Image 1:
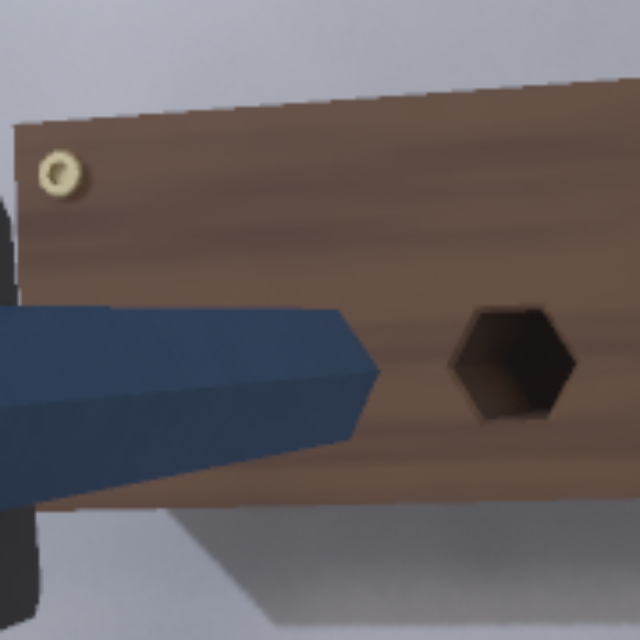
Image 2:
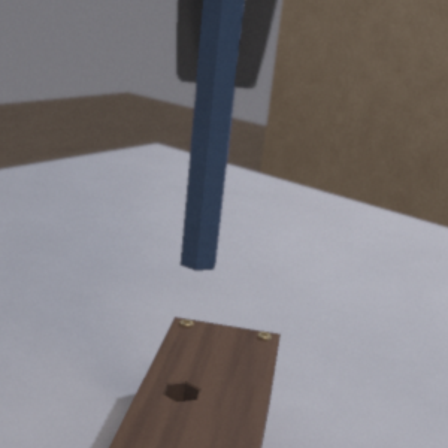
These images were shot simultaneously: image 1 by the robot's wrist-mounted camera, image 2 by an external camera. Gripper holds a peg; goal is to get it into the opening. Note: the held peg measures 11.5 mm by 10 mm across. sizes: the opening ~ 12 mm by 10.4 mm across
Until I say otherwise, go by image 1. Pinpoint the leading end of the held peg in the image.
(307, 377)

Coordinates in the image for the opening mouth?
(512, 365)

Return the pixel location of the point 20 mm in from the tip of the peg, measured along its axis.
(209, 387)

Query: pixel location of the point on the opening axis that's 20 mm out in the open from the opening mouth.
(459, 371)

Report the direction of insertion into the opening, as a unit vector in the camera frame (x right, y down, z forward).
[0.24, 0.03, 0.97]

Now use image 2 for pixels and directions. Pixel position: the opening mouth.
(181, 391)

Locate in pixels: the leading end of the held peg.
(198, 264)

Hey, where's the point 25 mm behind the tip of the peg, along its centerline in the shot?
(206, 180)

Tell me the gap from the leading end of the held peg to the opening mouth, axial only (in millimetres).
39

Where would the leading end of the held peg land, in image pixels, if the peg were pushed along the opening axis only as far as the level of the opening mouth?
(186, 380)

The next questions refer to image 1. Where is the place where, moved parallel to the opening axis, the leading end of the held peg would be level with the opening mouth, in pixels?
(442, 365)

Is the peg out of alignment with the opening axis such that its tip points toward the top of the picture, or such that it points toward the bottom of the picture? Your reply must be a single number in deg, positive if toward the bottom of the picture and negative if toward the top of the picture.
0.0

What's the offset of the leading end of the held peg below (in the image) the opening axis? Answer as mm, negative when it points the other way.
0

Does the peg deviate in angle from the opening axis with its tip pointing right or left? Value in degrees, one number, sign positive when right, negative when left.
0.0
